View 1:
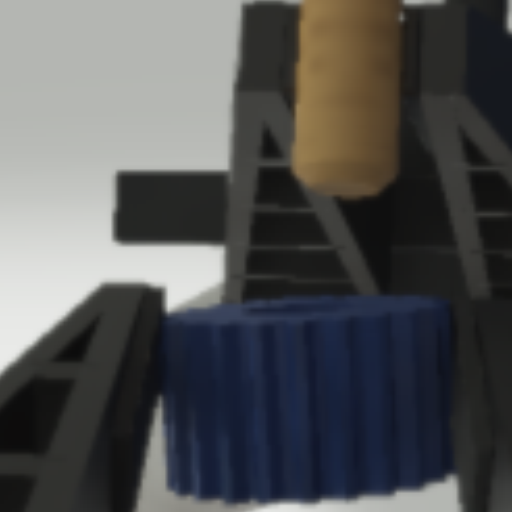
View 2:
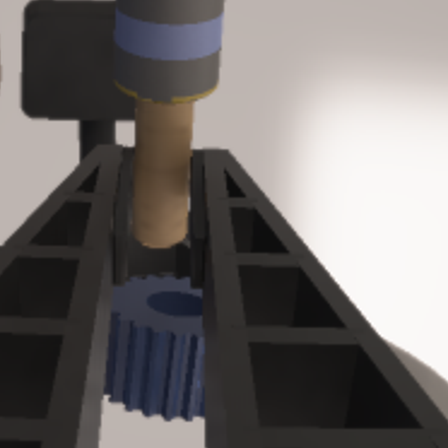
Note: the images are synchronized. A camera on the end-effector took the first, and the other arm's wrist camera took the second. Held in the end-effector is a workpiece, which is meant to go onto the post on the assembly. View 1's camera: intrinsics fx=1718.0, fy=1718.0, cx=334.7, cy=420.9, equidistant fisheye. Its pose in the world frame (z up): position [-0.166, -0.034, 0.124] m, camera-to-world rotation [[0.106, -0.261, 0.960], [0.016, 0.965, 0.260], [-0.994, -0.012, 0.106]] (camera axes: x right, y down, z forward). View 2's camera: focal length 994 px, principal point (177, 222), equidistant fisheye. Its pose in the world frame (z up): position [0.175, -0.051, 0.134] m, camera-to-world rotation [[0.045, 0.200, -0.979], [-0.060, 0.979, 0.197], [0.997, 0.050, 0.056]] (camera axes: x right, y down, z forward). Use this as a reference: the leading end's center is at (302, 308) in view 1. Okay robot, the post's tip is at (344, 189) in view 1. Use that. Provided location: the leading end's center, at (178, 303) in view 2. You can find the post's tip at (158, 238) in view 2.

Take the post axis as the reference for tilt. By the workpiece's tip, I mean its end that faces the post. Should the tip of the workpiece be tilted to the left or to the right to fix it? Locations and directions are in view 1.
The tip should be tilted to the right.
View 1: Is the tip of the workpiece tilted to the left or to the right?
The tip is tilted to the left.
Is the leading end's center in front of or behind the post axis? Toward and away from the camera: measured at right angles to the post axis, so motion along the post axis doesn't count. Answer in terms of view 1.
Behind
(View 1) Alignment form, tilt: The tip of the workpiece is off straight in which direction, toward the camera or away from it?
The tip is off straight by 13° toward the camera.
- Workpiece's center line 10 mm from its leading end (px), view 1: (308, 409)
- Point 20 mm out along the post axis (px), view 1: (335, 396)
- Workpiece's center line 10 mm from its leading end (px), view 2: (172, 352)
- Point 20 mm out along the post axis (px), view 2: (154, 324)
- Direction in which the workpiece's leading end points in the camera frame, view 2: [0.11, -0.95, -0.30]
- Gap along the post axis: 10.9 mm
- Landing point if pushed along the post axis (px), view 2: (181, 254)
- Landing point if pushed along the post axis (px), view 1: (307, 200)
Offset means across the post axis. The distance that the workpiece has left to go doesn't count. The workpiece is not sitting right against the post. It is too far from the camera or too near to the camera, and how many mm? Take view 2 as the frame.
Too near to the camera, by 5.0 mm.
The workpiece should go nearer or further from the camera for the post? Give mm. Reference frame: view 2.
Further, 5.0 mm.
